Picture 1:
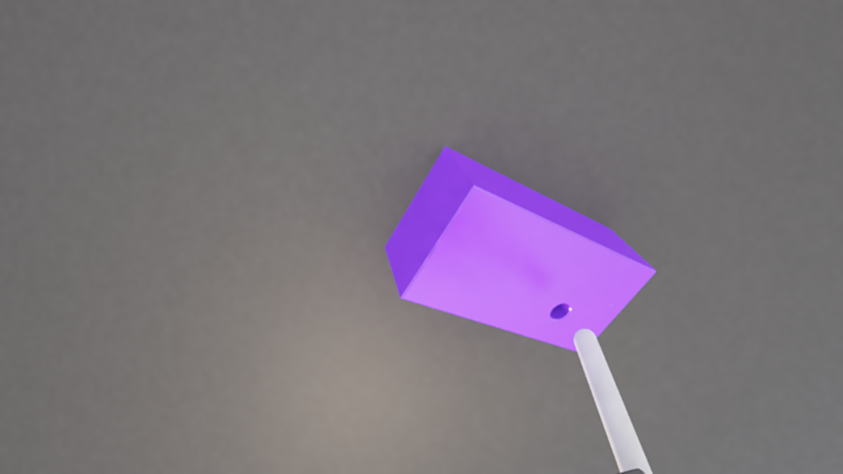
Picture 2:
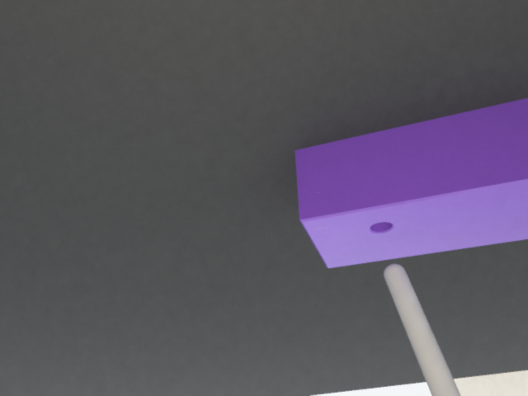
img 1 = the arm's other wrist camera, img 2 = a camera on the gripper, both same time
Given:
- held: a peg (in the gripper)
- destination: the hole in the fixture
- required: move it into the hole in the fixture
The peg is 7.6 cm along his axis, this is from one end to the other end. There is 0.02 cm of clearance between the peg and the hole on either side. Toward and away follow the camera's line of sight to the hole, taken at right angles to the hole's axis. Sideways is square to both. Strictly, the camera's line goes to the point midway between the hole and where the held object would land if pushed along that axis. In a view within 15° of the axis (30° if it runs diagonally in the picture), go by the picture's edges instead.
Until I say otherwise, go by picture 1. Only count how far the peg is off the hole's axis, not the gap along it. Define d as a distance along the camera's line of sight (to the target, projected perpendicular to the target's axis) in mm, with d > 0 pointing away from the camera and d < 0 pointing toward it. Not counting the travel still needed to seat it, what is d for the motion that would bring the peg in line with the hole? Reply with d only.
2

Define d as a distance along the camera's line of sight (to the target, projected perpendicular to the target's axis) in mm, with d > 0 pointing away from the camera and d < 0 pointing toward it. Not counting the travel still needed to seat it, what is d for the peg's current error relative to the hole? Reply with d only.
-2

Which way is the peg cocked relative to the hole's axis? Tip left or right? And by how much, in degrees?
12° right

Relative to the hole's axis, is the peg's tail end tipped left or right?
left
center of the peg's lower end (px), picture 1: [582, 332]
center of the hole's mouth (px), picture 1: [560, 312]
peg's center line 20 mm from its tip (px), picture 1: [602, 386]
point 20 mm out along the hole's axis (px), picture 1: [592, 357]
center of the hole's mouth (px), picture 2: [381, 227]
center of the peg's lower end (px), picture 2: [391, 265]
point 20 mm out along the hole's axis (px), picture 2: [392, 288]
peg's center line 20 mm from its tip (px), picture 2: [416, 325]
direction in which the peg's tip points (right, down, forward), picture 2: [-0.15, -0.72, 0.68]
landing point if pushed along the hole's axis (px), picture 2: [384, 230]
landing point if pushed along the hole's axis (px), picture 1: [563, 306]

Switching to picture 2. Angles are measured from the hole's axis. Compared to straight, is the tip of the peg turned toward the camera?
No
